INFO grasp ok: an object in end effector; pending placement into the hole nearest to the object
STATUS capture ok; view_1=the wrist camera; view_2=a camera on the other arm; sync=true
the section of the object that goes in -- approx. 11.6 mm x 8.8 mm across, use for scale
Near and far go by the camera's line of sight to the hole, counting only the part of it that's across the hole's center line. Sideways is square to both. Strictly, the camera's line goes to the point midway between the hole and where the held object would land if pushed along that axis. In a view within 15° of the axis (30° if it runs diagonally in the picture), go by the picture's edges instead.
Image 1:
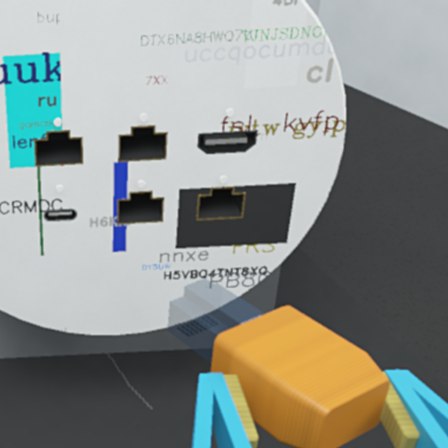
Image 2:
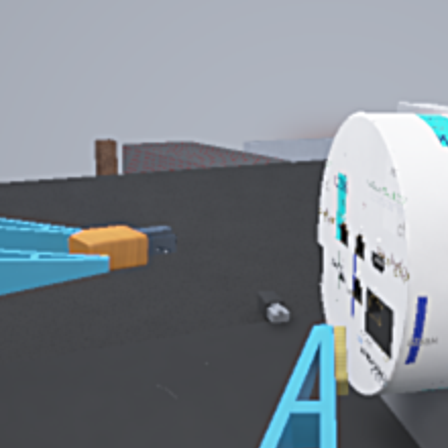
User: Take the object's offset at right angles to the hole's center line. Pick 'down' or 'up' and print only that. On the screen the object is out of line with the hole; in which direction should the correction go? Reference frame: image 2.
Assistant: down
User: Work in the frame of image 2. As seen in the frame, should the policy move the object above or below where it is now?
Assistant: Below
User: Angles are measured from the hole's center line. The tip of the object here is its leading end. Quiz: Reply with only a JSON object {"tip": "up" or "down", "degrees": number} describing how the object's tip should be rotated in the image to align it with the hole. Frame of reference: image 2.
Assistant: {"tip": "down", "degrees": 6}
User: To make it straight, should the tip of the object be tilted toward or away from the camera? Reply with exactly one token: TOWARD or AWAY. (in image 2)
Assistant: TOWARD
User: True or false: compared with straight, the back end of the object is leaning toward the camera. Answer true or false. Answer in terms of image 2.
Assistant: true
